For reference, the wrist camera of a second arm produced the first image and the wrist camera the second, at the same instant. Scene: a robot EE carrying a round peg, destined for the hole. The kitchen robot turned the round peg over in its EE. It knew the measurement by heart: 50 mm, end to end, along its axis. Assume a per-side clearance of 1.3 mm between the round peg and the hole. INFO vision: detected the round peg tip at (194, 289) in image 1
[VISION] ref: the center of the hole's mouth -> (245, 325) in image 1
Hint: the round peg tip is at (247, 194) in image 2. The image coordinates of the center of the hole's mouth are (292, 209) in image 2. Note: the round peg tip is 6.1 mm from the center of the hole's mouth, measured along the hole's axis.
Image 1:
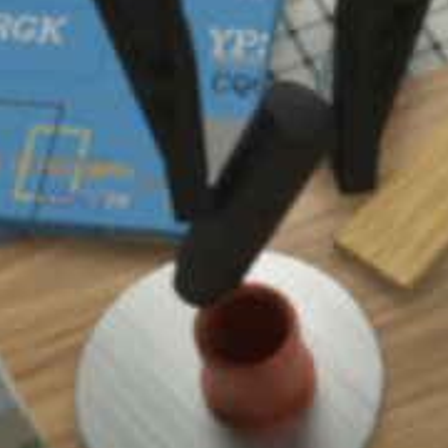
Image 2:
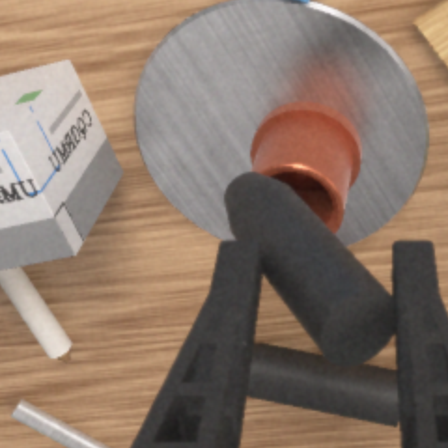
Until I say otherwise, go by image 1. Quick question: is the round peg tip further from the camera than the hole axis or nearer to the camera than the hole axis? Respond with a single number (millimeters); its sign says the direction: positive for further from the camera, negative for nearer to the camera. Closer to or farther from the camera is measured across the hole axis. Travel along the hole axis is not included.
7.8

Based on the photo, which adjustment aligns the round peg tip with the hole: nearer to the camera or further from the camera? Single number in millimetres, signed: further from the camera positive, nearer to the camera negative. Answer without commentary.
-7.8

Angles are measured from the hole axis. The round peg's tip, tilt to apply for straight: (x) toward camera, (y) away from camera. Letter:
y

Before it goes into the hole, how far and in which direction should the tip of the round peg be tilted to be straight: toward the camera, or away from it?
2° away from the camera

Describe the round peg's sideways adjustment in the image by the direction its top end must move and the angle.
Left, 33°

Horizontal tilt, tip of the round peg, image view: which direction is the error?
Left
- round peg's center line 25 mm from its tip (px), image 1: (244, 208)
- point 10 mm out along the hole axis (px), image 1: (239, 300)
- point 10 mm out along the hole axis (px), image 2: (285, 235)
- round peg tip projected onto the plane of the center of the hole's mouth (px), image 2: (252, 178)
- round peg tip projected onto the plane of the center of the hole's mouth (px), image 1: (199, 305)
